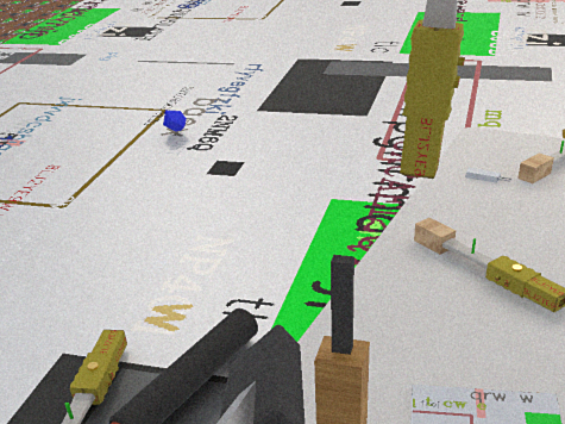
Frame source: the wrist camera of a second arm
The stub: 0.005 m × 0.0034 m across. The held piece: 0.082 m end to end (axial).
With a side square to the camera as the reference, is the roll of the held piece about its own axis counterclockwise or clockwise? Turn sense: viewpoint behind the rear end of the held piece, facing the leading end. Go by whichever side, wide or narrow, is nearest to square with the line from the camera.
Clockwise
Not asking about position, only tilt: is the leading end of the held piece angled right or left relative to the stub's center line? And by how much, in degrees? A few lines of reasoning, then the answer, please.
Leading end at [419, 171]
30 mm back along its center line: [434, 54]
If it were straight, that would be at [427, 53]
The difference has a component of 7.1 px right
At about 4.26 px/mm, that's 7.1 / 4.26 = 1.7 mm
Its rear end leans asin(1.7 / 30) = 3° that way, so its leading end points left
Answer: Left, 3°
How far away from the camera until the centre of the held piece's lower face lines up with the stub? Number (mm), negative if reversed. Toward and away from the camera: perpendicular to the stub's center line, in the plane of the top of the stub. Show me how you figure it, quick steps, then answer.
Leading end at [419, 171], stub at [342, 259]
Gap along the axis ≈ 5.2 mm
Pushed straight on, it lands at [417, 189]
Its miss has a component of 70.8 px farther from the camera
Scale that way ≈ 1.94 px/mm
Offset = 70.8 / 1.94 = 36.5 mm
Answer: -36.5
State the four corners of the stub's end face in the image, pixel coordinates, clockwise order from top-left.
[333, 254], [354, 256], [351, 264], [330, 261]
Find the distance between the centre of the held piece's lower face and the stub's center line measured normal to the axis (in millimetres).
40.6 mm
